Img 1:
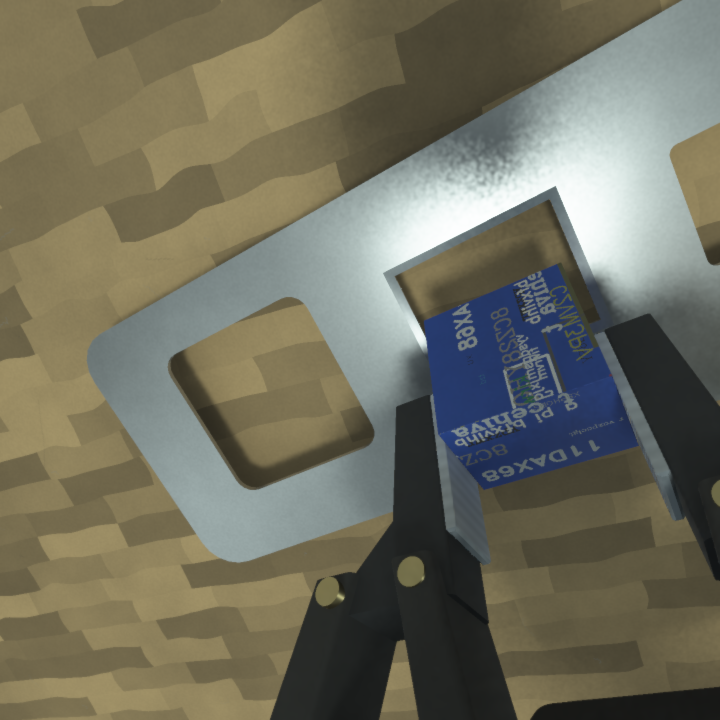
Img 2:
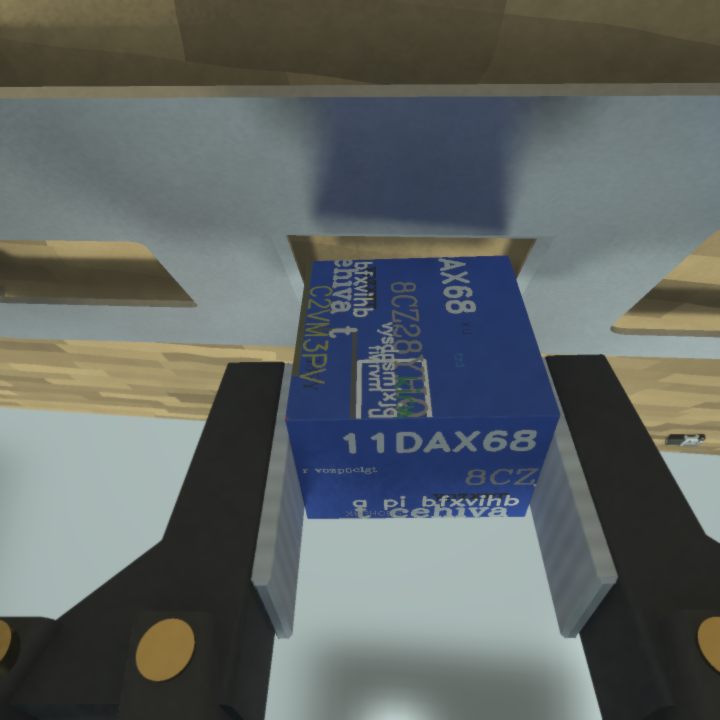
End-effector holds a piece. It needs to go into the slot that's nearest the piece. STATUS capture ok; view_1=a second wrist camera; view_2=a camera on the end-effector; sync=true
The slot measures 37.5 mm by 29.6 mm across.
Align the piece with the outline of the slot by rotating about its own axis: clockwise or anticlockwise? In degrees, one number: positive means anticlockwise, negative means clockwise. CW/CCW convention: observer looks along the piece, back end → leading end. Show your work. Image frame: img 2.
Across its leading end, its midline runs from (315, 316) to (497, 311)
Matched to the slot, that would run from (315, 316) to (497, 311)
So it's rolled about 0°
Answer: 0
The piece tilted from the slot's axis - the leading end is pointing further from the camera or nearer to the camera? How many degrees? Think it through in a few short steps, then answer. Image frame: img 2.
If it were straight, the piece would be seen about 68° from end-on
It's seen about 40° from end-on
Its back end leans 68 - 40 = 28° nearer to the camera, so its leading end points further from the camera
Answer: Further, 28°
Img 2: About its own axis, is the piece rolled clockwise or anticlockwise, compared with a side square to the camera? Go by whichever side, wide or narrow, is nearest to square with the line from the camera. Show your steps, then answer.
Across its leading end, its midline runs from (315, 316) to (497, 311)
Square to the camera, that would run from (315, 321) to (498, 306)
So it's rolled about 4° clockwise
Answer: Clockwise
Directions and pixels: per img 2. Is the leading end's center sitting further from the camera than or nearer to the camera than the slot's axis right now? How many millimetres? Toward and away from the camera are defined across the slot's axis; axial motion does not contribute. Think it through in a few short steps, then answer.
Img 2: leading end at (405, 314), slot at (406, 284)
Img 1: leading end at (507, 326), slot at (495, 298)
Let g be the gap along the axis, d the offset away from img 2's camera, and s the offset to the right in img 2
s ≈ 0.0 mm
In img 2 it looks 4.8 mm out along the axis: 0.9 g + 0.43 d = 4.8
In img 1 it looks 6.5 mm out along the axis: 0.23 g - 0.95 d + 0.22 s = 6.5
Solving: g = 7.7 mm, d = -5.0 mm
Answer: Nearer, 5.0 mm
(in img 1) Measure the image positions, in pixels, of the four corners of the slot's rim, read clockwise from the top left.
(394, 276), (550, 199), (601, 320), (448, 383)
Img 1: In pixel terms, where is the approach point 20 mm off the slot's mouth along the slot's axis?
(500, 321)
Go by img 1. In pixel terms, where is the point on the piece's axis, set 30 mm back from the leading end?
(539, 438)
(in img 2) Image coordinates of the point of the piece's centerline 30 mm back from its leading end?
(417, 471)
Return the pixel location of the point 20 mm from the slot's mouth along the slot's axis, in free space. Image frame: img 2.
(403, 394)
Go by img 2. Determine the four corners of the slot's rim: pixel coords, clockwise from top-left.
(285, 239), (537, 243), (498, 318), (313, 313)
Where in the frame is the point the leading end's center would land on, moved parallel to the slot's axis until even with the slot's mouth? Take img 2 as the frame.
(407, 271)
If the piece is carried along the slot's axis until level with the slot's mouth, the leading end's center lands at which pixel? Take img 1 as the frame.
(504, 317)
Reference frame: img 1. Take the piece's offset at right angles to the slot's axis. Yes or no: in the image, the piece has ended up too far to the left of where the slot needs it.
No
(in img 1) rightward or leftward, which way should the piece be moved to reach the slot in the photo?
leftward
